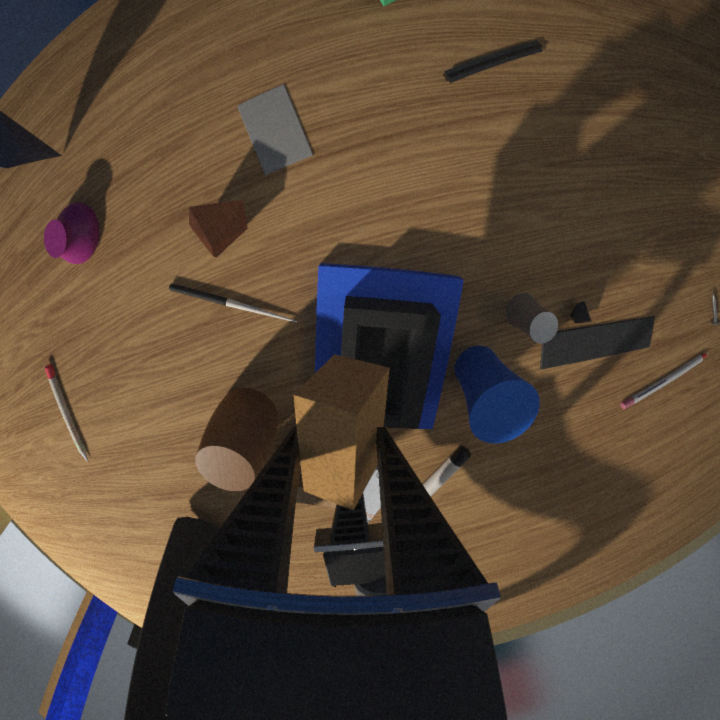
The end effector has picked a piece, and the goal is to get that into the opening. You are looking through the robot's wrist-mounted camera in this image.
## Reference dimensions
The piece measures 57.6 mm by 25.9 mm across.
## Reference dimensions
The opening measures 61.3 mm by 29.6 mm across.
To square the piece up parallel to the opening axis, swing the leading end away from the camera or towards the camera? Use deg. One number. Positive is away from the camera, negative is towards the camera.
+0.9

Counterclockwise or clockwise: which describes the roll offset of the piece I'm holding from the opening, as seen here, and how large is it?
Counterclockwise, 1.7°.

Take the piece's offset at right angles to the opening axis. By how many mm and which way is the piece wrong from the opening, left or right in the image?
12.9 mm left

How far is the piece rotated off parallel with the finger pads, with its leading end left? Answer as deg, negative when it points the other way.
-24.2

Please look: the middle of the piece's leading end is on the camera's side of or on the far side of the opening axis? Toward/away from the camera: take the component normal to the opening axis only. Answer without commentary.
Camera's side

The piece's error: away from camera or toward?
Toward the camera.

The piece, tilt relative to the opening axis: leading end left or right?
Right

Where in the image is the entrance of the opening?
[380, 375]

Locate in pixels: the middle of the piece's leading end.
[358, 412]

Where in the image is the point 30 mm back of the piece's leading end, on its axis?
[331, 452]

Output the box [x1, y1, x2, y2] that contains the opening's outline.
[353, 327, 411, 417]

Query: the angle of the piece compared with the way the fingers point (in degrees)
24.3 deg

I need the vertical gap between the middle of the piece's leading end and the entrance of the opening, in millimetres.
47.4 mm

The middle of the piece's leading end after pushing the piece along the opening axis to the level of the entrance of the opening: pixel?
[359, 366]

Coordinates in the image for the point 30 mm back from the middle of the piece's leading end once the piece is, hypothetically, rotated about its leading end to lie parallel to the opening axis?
[358, 454]
